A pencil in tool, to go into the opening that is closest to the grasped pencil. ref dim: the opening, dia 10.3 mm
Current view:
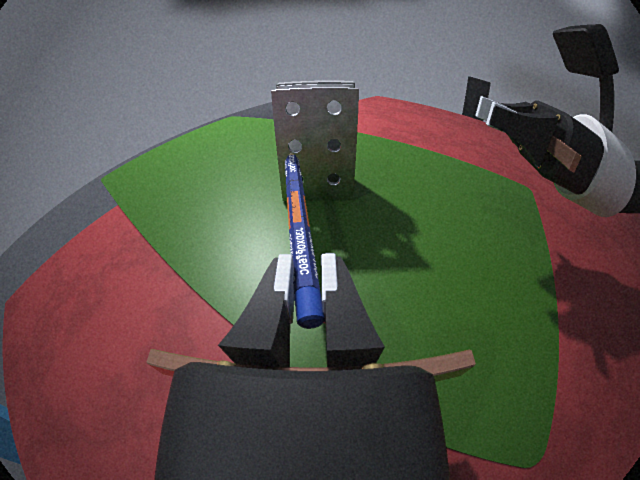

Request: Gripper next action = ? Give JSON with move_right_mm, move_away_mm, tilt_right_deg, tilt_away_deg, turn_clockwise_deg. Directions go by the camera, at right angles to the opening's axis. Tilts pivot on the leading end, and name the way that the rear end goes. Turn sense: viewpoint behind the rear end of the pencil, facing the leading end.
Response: {"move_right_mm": 1.5, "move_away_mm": -2.2, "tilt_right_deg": -8, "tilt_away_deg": -1, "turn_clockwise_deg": 0}
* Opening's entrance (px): [295, 146]
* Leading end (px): [291, 153]
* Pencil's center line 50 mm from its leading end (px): [294, 189]
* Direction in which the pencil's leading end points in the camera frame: [-0.14, -0.69, 0.71]
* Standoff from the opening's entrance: 10.2 mm
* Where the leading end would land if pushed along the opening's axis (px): [292, 148]
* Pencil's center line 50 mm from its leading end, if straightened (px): [282, 186]
